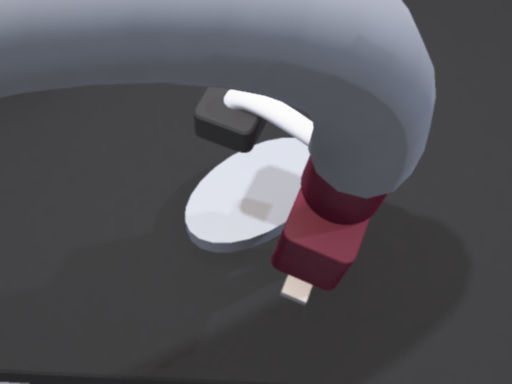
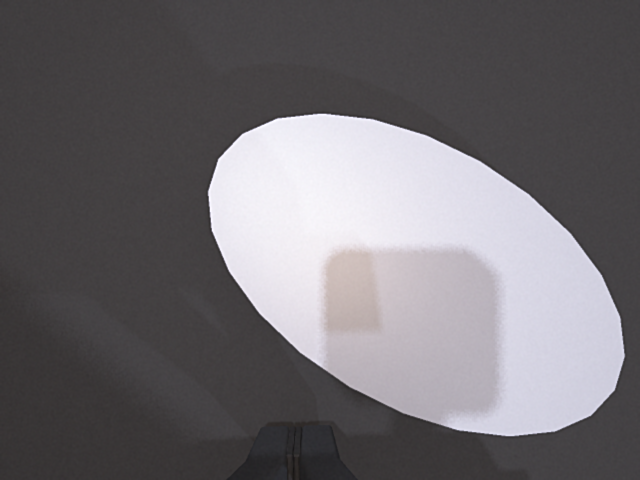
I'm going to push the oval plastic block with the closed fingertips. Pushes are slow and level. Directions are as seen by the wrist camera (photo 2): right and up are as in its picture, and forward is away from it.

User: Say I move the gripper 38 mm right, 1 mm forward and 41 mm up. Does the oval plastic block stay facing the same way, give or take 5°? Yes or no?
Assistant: No
